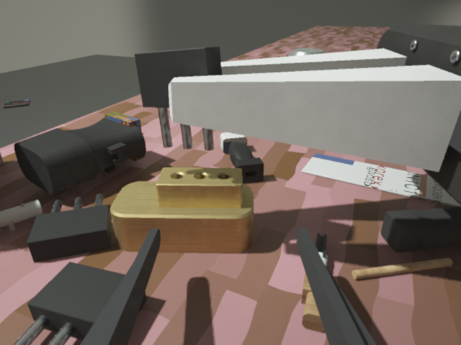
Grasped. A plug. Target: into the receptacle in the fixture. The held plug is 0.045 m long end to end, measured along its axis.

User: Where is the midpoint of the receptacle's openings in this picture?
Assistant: (200,175)

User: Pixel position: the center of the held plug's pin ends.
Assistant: (188,147)

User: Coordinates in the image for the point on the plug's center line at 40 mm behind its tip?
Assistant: (177,62)

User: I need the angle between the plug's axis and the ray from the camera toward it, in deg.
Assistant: 74°

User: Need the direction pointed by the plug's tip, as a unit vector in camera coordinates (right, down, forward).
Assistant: [0.08, 0.94, 0.33]

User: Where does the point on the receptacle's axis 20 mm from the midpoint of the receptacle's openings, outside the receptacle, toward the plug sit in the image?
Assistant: (198,139)

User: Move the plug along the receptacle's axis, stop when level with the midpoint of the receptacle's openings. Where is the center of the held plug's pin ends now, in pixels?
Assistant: (190,177)

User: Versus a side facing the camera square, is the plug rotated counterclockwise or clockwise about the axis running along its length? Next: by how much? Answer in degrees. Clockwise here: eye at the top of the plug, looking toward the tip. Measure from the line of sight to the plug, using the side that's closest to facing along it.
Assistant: clockwise, 34°

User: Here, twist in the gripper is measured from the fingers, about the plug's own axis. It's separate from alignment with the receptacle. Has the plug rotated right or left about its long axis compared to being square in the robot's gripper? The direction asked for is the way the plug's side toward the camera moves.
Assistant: left

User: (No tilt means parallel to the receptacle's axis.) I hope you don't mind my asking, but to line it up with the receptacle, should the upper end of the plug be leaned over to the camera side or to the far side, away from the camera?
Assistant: Camera side

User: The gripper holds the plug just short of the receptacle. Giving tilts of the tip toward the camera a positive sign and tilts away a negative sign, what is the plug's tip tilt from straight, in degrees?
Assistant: +8°

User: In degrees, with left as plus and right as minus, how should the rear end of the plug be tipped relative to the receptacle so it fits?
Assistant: -3°

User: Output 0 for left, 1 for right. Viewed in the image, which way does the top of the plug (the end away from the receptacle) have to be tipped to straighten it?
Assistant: 1

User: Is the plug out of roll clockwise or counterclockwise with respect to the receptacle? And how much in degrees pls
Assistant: clockwise, 24°

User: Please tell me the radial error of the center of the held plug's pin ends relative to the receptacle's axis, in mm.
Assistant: 6 mm
